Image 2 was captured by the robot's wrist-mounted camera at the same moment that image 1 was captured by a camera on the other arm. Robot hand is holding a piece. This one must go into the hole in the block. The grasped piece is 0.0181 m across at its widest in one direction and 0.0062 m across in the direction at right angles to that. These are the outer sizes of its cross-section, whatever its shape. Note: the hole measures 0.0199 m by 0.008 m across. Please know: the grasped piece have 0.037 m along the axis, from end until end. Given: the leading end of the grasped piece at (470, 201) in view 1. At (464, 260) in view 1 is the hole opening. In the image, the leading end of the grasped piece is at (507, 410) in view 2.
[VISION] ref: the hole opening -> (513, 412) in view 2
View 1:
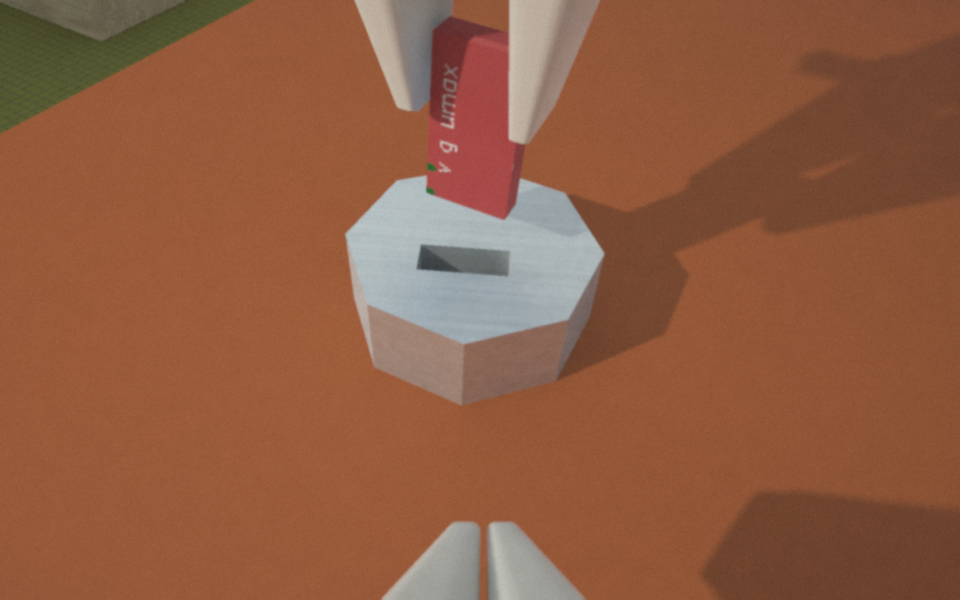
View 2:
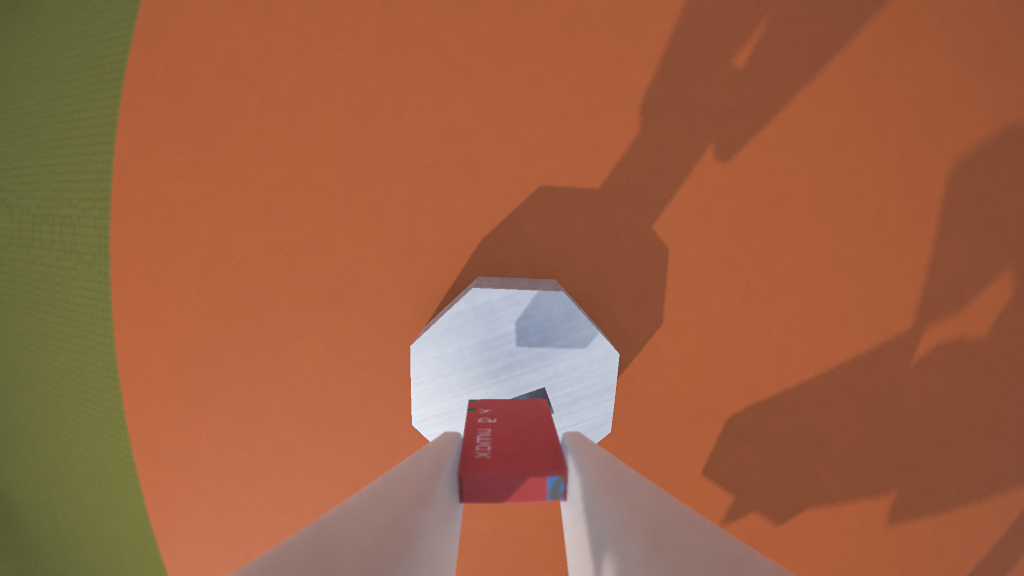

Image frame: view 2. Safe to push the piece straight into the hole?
No. Tilt the piece's rear end 2° further from the camera, pivoting on its leading end. Turn it 20° anticlockwise, as seen from its rear end. Shift the piece 0.001 m to the right and 0.006 m further from the camera. Then slide it straight in.
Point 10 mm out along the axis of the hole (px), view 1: (465, 225)
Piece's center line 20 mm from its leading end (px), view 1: (478, 117)
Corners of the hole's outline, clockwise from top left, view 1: (420, 244), (510, 251), (508, 276), (416, 269)
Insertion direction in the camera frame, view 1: [-0.04, 0.68, 0.74]
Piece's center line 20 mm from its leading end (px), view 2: (510, 446)
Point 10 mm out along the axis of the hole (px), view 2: (513, 429)
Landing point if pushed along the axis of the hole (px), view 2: (508, 392)
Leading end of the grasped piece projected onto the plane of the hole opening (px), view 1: (469, 241)
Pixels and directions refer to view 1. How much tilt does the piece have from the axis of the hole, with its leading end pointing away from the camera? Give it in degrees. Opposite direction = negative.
-1
